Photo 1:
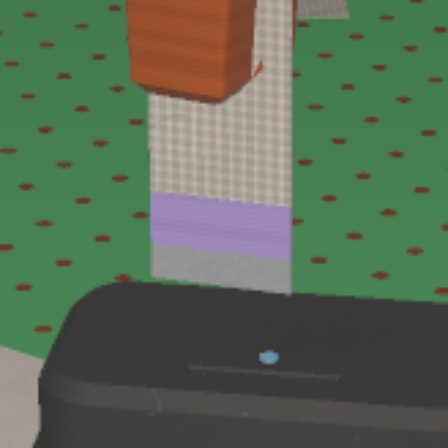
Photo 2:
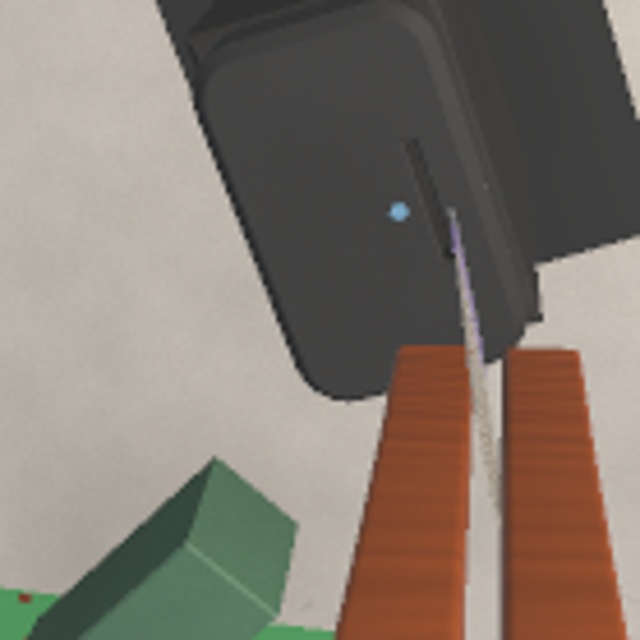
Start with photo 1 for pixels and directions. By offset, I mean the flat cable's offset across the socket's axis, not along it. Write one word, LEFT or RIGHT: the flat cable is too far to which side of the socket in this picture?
LEFT

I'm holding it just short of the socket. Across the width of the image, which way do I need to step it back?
To the right.

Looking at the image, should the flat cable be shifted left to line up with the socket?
No

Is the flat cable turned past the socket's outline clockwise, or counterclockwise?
clockwise

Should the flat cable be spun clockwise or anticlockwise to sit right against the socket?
anticlockwise

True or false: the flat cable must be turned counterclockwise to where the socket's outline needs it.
True

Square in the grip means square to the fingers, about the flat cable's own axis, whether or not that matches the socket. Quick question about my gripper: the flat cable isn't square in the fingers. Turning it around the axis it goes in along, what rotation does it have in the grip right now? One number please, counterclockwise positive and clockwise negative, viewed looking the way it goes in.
12°

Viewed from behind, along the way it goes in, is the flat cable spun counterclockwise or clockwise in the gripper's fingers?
counterclockwise

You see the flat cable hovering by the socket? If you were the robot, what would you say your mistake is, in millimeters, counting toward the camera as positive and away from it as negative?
+2 mm

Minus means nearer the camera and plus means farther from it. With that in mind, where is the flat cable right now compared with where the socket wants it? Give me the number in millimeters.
-2 mm

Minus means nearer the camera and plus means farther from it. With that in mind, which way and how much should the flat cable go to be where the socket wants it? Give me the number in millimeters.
+2 mm

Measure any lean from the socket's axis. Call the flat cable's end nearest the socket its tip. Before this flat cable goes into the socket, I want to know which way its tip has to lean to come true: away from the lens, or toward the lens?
Toward the lens
